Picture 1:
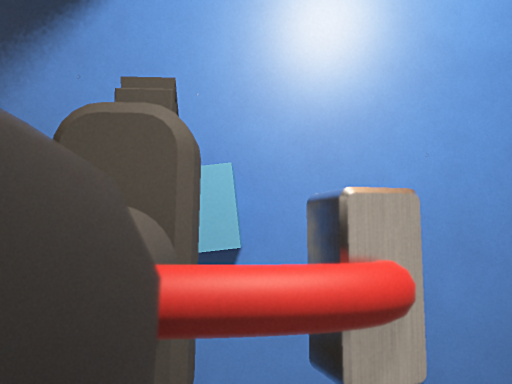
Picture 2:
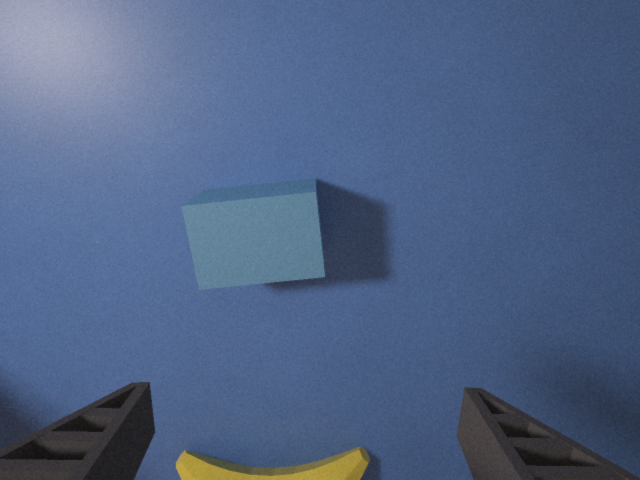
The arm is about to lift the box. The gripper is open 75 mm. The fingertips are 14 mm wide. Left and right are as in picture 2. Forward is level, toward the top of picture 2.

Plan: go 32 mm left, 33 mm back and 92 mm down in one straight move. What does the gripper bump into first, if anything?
Nothing
